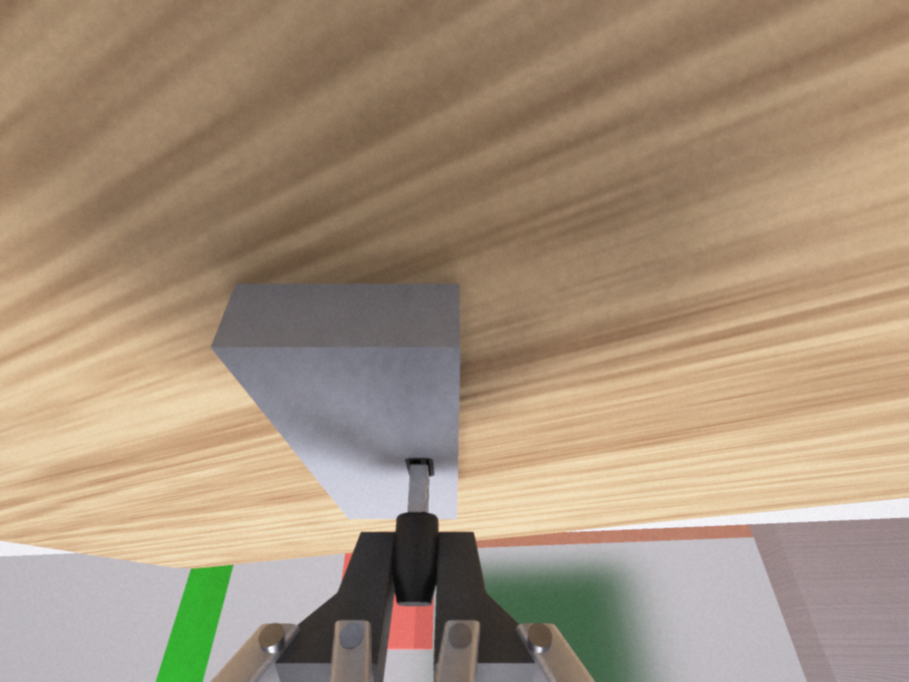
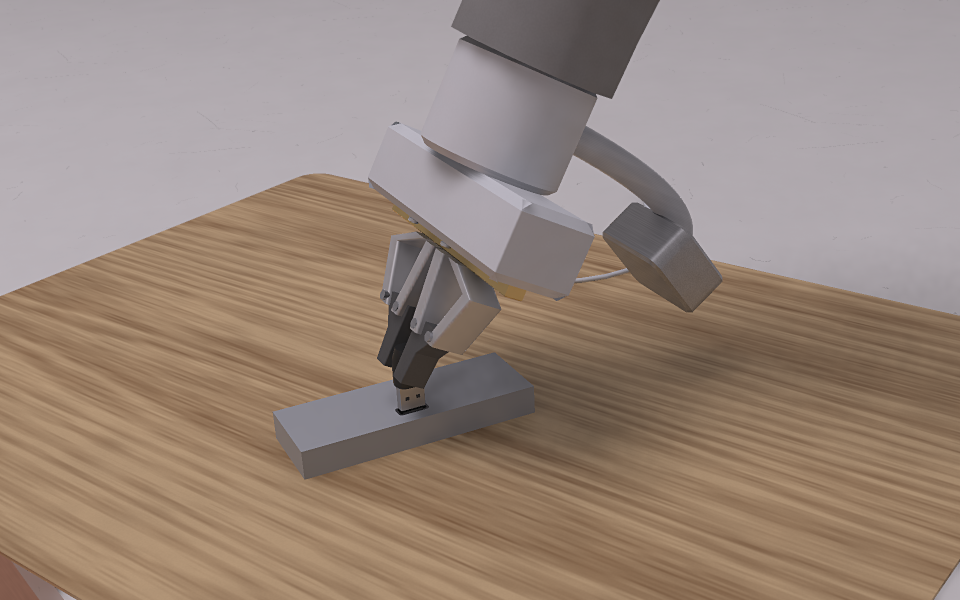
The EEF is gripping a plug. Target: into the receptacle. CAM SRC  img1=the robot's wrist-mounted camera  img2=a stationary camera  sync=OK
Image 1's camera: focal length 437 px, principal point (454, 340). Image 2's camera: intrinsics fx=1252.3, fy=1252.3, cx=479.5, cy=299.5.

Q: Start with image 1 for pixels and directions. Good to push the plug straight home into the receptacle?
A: Yes. It's lined up and straight, so slide it straight in.
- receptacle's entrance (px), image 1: (420, 467)
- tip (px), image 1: (420, 472)
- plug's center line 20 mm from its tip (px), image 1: (416, 553)
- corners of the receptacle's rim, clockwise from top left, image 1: (408, 459), (429, 459), (431, 475), (412, 475)
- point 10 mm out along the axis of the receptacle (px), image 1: (418, 506)
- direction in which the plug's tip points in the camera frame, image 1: [0.00, -0.81, 0.58]
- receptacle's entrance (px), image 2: (412, 408)
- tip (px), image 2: (411, 406)
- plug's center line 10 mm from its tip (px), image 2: (410, 386)
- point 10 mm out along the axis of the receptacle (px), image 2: (410, 389)
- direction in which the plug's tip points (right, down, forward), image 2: [0.05, 0.91, 0.41]
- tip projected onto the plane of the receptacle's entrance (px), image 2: (411, 408)
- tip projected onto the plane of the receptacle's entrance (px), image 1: (420, 467)
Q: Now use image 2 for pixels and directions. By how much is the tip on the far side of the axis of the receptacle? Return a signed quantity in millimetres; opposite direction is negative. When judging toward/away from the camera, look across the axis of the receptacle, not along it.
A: 0.0
